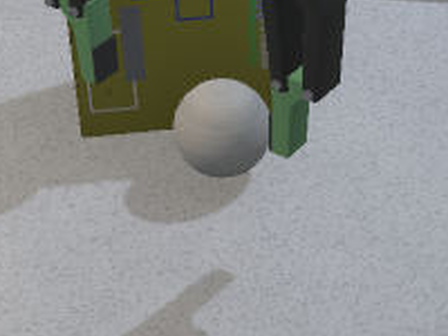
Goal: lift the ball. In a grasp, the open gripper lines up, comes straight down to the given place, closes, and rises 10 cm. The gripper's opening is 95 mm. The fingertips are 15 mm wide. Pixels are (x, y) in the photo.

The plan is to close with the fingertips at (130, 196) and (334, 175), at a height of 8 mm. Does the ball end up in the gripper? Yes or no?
No
